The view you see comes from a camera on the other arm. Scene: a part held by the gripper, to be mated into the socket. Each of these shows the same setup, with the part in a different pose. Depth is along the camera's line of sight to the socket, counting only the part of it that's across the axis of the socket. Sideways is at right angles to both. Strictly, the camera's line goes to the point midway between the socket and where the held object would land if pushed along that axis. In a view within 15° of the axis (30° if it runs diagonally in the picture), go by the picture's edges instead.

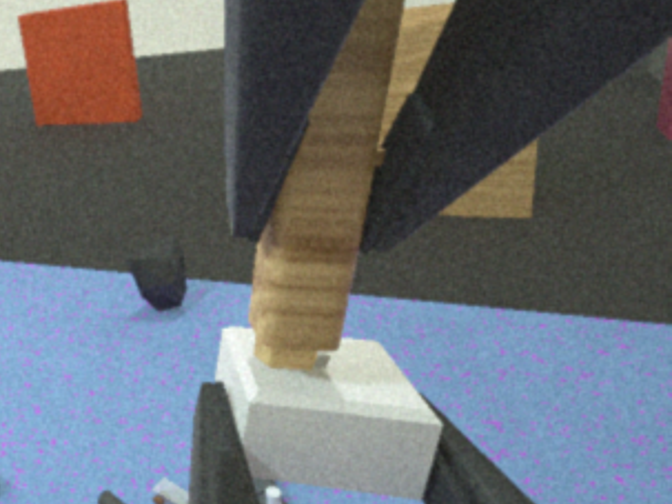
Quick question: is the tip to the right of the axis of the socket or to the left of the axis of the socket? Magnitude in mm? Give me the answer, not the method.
Left, 1.5 mm
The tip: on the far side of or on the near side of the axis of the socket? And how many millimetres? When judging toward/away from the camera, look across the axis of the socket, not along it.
Near side, 3.5 mm
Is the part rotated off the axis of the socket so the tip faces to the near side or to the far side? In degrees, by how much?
Far side, 3°

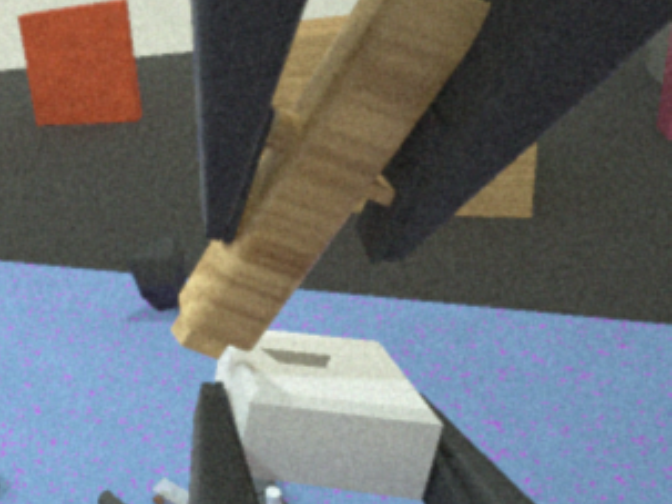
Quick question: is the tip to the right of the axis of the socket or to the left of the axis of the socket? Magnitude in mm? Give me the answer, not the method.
Left, 16.0 mm
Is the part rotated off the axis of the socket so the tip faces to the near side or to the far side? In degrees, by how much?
Far side, 4°
